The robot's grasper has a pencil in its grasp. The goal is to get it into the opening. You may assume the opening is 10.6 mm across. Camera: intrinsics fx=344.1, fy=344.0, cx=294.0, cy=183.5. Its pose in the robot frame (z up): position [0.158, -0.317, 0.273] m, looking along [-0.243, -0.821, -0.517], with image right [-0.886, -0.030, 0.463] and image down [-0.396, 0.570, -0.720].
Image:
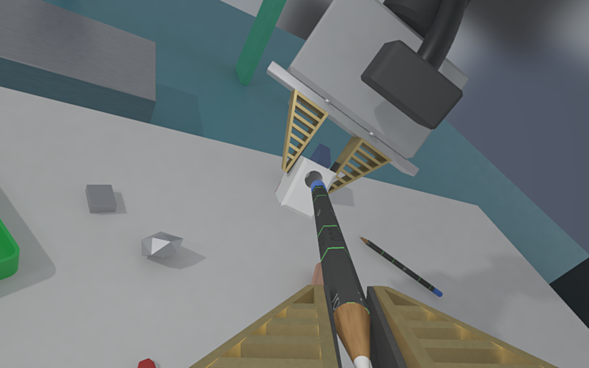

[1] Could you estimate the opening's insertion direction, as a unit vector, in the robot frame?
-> [-0.06, -0.89, -0.46]

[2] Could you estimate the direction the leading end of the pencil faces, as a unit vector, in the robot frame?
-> [-0.19, -0.91, -0.37]

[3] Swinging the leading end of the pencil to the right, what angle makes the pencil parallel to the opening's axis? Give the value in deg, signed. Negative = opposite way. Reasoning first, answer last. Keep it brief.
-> Leading end at [317, 186]
50 mm back along its center line: [323, 210]
If it were straight, that would be at [343, 207]
The difference has a component of 19.0 px to the left
At about 2.46 px/mm, that's 19.0 / 2.46 = 7.7 mm
Its rear end leans asin(7.7 / 50) = 9° that way, so its leading end points to the right
So: -9

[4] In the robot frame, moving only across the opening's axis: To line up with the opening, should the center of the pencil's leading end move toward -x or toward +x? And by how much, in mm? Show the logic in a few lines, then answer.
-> Move to the right ≈ -0.1 mm, along [-0.90, -0.15, 0.41]
Move toward the bottom of the picture ≈ -2.2 mm, along [-0.43, 0.43, -0.79]
x: -0.1 × -0.9 + -2.2 × -0.43 = 1.0 mm
So: +x, 1.0 mm

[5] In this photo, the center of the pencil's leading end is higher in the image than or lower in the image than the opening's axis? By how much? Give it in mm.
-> lower, 2.2 mm

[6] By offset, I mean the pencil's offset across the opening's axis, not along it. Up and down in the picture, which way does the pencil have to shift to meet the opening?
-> Up

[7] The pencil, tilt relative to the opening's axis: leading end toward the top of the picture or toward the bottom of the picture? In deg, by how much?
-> up, 1°

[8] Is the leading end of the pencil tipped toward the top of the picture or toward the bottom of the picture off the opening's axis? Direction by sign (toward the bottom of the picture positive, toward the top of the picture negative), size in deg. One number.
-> -1

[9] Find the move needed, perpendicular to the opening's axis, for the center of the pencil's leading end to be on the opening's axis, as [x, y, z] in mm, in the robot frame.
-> [1.1, -1.0, 1.7]
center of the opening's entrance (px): [313, 179]
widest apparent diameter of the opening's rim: 18 px
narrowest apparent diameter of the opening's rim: 18 px
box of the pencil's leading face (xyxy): [312, 181, 323, 192]
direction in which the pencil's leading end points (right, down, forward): [0.02, -0.18, 0.98]
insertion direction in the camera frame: [-0.13, -0.15, 0.98]
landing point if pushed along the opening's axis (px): [314, 183]
